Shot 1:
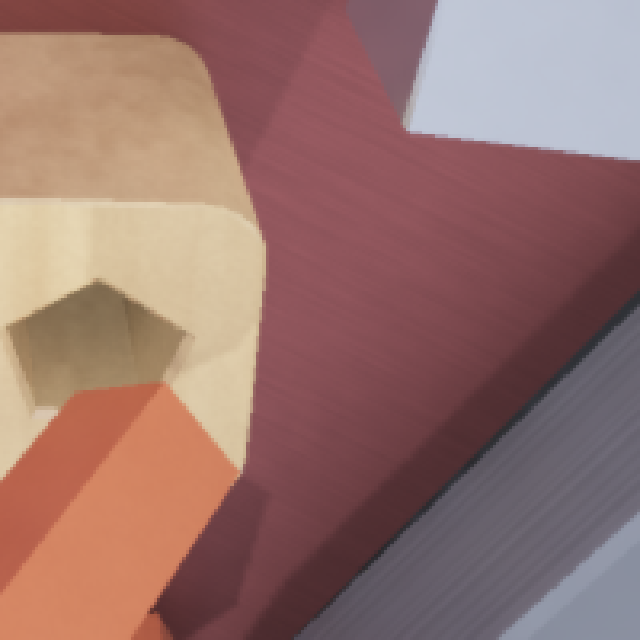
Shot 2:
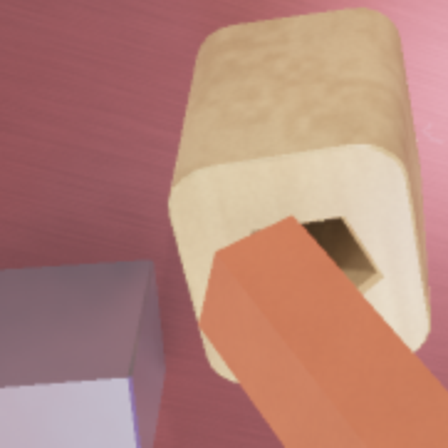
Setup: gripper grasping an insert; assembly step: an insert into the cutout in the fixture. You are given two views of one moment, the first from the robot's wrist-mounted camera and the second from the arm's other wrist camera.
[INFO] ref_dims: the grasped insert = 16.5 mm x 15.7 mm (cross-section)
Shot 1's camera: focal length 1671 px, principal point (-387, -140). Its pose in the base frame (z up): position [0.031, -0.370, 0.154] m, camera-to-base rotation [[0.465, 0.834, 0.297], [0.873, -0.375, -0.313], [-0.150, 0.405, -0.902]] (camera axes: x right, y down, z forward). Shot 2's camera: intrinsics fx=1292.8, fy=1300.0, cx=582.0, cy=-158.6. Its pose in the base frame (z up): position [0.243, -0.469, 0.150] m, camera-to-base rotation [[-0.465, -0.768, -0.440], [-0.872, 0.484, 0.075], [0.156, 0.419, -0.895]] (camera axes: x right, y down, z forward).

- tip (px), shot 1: (150, 452)
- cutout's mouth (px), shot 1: (94, 358)
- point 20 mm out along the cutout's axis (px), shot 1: (119, 511)
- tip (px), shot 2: (259, 277)
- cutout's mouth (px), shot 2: (308, 271)
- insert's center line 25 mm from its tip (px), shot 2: (365, 409)
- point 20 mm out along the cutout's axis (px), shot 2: (302, 395)
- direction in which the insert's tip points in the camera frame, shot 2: [-0.64, -0.35, 0.69]
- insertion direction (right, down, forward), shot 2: [-0.16, -0.42, 0.89]
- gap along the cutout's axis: 6.1 mm
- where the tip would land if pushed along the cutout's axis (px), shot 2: (262, 242)
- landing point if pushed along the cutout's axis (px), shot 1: (142, 408)

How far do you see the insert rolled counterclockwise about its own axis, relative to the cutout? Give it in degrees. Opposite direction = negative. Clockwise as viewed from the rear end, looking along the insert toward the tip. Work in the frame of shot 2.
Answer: -5

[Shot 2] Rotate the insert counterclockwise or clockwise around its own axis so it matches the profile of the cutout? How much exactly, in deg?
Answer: counterclockwise, 5 deg

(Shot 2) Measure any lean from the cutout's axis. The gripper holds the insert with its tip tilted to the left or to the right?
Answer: The tip is tilted to the left.

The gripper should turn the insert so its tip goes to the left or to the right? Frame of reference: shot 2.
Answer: So the tip goes to the right.

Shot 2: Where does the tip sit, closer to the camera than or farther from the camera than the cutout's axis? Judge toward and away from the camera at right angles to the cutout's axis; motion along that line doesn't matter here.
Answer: closer

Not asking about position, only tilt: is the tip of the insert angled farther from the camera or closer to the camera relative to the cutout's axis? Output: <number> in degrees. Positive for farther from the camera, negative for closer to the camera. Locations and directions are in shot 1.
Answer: +10

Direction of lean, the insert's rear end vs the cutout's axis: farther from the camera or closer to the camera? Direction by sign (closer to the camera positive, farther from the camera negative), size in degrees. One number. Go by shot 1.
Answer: +10

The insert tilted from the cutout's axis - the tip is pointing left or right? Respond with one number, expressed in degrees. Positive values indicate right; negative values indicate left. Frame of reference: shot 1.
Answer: +29

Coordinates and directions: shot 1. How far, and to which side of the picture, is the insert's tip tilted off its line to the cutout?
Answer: 29° to the right

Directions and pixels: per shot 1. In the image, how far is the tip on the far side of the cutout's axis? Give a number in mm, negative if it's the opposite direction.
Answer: +6.7
